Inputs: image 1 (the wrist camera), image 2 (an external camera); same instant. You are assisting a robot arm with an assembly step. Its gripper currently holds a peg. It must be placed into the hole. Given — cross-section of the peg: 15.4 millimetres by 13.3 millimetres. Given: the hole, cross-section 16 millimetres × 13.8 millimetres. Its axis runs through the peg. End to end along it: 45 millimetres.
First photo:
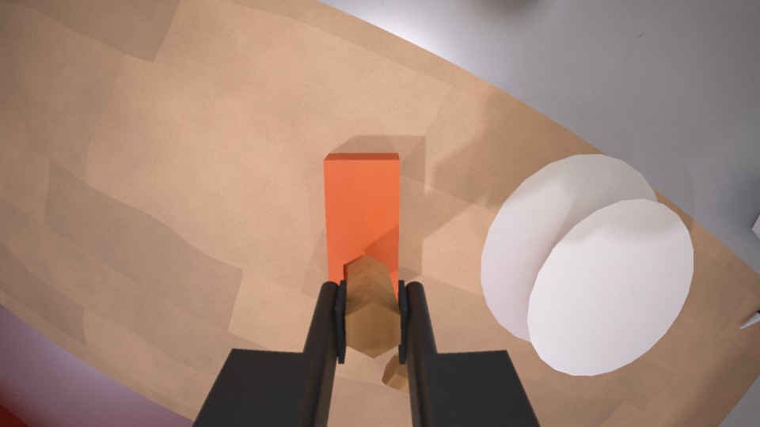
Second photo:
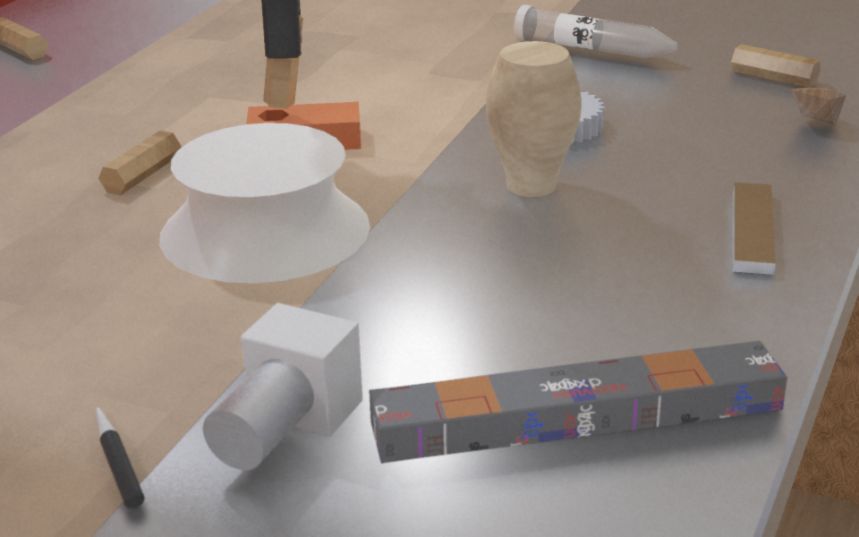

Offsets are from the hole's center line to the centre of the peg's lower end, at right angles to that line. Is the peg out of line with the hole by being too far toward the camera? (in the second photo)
Yes
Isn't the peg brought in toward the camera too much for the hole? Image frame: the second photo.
Yes
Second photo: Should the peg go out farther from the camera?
Yes
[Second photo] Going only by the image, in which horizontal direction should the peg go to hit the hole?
Leftward
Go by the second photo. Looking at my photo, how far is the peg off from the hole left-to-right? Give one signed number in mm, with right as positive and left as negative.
+3 mm
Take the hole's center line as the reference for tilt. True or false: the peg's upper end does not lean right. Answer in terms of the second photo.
false
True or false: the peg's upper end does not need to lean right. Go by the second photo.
true
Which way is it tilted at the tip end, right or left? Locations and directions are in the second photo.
left
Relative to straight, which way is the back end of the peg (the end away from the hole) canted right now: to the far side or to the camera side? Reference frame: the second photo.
Camera side
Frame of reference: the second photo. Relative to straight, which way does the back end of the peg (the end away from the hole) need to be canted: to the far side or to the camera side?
Far side
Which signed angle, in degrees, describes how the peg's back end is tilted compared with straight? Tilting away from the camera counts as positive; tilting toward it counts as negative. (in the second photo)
-4°
